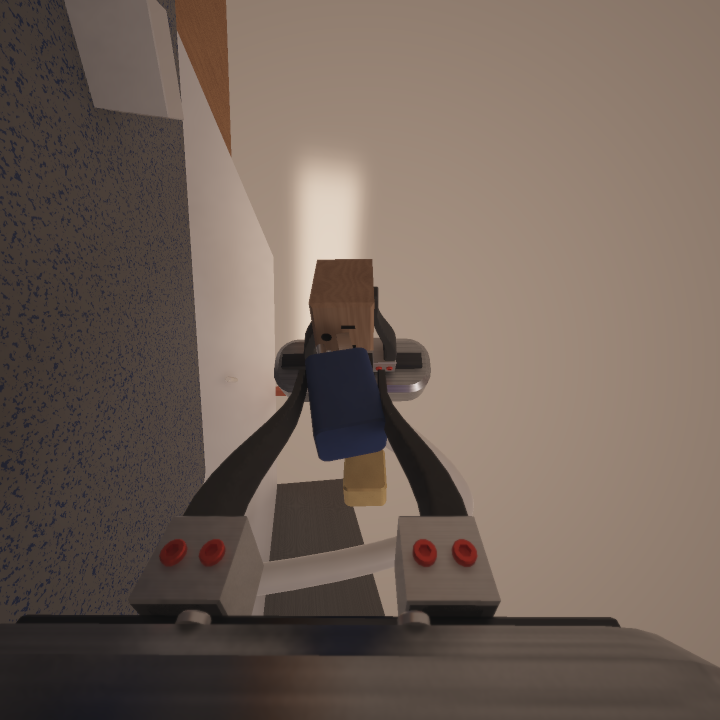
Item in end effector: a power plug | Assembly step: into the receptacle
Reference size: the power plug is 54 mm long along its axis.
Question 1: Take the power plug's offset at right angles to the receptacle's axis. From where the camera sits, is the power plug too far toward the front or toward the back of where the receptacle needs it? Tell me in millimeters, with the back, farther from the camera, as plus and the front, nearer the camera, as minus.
+3 mm
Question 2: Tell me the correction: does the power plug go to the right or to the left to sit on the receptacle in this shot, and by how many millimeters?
To the right, 2 millimeters
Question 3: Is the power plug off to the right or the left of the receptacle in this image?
The left
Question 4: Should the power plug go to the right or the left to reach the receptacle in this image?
The right
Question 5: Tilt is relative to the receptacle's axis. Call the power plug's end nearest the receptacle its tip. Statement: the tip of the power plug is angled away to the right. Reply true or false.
false
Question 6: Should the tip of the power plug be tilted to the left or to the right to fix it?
The tip should be tilted to the right.
